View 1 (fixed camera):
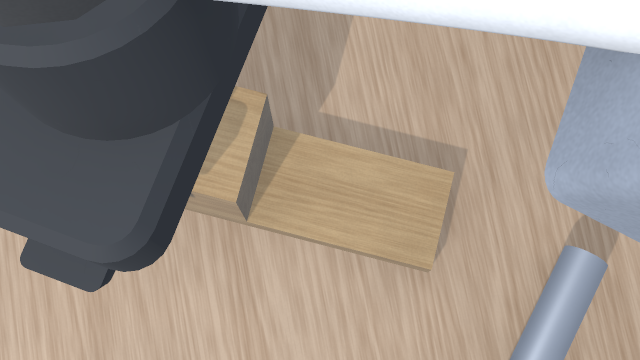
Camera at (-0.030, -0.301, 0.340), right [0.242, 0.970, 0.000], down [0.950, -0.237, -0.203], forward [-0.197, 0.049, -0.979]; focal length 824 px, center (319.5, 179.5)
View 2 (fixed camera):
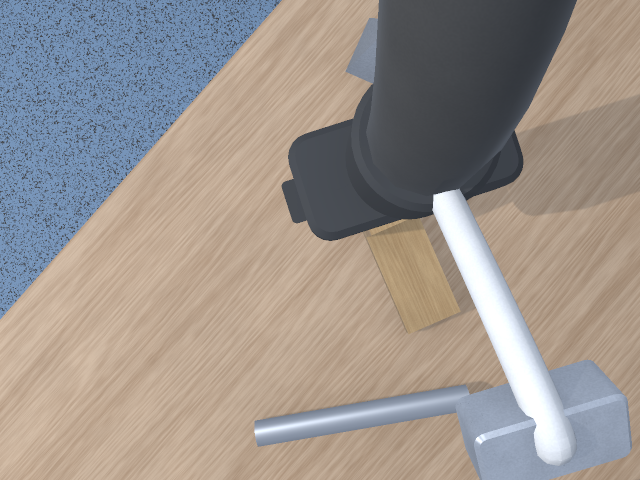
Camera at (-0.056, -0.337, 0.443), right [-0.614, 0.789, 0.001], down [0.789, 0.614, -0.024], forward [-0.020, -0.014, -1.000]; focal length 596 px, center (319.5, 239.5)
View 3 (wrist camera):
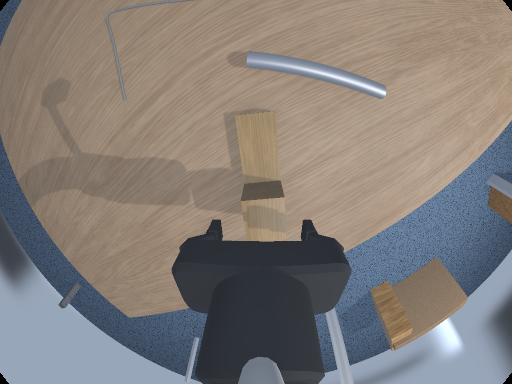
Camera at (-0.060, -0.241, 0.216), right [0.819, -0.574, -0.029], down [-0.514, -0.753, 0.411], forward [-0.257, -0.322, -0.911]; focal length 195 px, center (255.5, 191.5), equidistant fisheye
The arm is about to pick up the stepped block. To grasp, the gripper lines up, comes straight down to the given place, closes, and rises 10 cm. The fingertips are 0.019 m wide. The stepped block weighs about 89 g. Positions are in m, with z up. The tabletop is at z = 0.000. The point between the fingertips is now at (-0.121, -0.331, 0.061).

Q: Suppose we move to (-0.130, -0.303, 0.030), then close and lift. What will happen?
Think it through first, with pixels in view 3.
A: Open fingertips: (204, 197) and (276, 197)
Their height above the table: 0.030 m
Way in: a finger hits the stepped block at (280, 199).
Answer: A finger hits the stepped block on the way in.

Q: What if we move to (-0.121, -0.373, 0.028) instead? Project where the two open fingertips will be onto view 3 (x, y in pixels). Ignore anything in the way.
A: (248, 236) and (312, 235)

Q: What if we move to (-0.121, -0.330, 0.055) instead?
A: (222, 224) and (300, 224)

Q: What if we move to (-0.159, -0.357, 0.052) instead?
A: (213, 253) and (281, 254)

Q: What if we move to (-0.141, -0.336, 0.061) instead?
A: (210, 239) and (286, 240)
